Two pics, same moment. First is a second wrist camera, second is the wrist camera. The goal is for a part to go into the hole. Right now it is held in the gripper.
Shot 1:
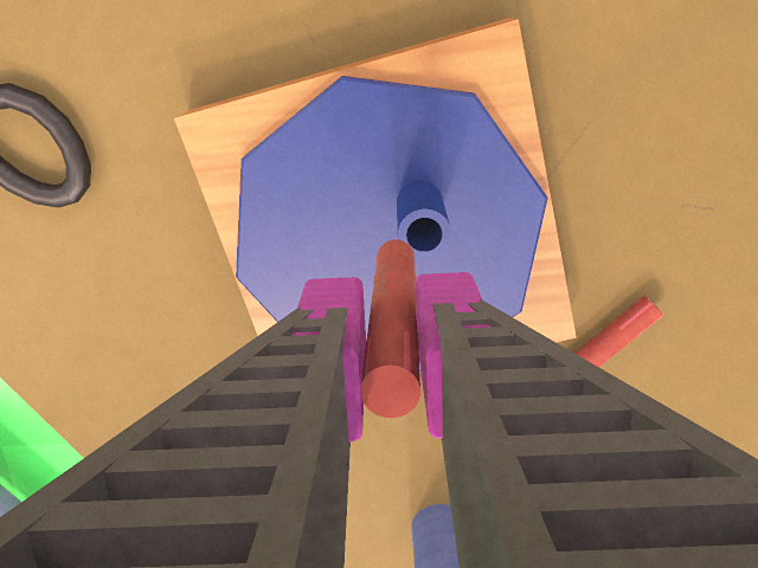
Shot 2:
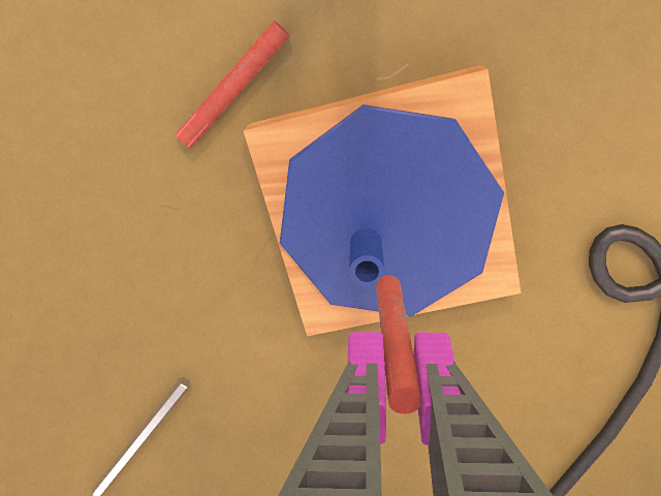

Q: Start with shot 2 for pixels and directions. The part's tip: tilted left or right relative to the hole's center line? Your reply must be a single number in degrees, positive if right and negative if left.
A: -1.0

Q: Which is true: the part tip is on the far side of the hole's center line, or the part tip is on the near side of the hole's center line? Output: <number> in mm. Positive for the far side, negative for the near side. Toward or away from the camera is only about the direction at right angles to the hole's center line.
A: 0.0

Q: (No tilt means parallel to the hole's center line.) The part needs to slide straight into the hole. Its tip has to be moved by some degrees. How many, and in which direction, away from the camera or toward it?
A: 2.4 degrees, away from the camera.
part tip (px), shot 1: (395, 257)
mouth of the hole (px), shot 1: (424, 234)
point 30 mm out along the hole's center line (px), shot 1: (432, 291)
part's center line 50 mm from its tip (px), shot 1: (390, 380)
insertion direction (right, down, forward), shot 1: [0.01, -0.39, 0.92]
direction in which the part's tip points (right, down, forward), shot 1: [0.04, -0.35, 0.94]
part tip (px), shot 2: (388, 286)
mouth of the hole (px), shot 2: (367, 271)
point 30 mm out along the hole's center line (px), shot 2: (369, 317)
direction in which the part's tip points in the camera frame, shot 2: [0.02, -0.42, 0.91]
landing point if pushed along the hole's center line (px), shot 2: (386, 270)
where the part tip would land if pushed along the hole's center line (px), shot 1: (395, 238)

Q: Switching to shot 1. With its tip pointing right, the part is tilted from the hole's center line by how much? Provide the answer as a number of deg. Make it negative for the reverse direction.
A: 1.0

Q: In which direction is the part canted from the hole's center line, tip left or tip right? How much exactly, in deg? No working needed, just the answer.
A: right, 1.0 degrees
